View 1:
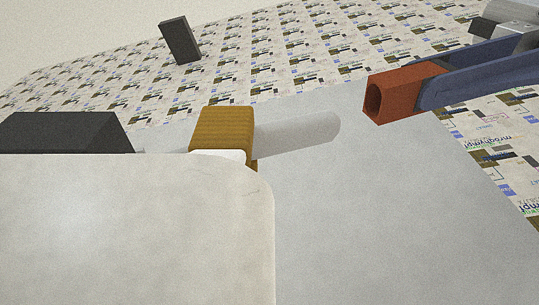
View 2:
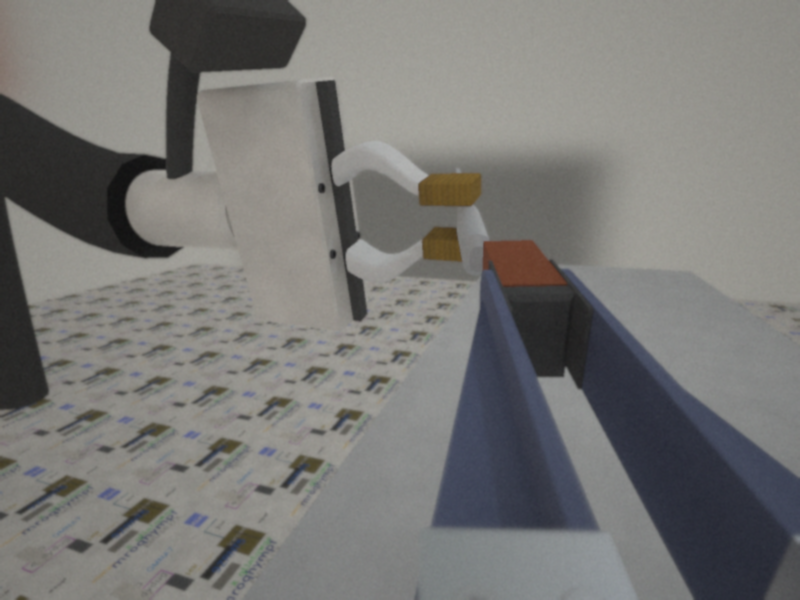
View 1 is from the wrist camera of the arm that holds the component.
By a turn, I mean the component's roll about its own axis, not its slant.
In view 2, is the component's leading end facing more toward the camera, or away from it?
Toward
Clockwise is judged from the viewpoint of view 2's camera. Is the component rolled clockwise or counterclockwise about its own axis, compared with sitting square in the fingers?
Clockwise
